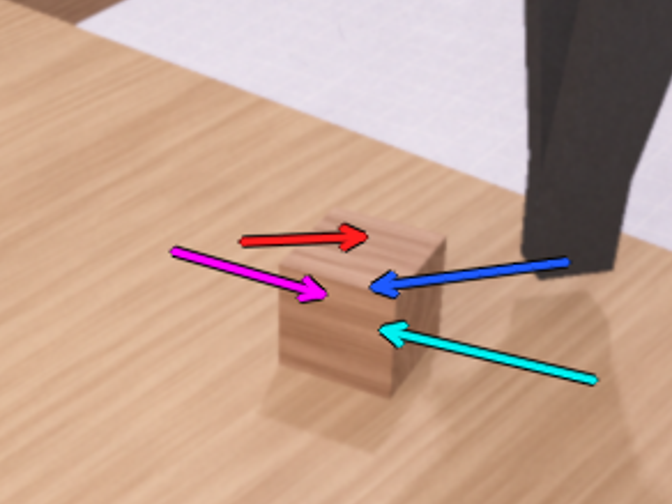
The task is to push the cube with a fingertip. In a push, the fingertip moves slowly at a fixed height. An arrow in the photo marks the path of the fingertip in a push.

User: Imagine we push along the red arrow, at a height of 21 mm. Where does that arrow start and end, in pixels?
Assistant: From (243, 241) to (361, 236)

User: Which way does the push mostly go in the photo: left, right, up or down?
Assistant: right

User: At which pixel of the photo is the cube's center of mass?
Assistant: (361, 300)

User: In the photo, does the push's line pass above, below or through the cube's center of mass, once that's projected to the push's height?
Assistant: Above it

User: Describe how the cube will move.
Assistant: It slides, and turns clockwise by about 40° (seen from above).
